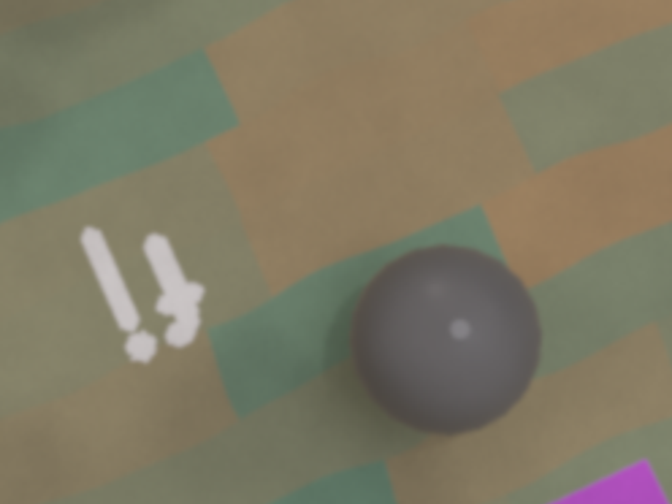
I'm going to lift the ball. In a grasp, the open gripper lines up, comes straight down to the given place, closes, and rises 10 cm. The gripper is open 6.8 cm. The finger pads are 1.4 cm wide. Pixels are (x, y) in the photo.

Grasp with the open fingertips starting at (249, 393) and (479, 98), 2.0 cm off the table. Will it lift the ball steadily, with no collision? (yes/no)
no
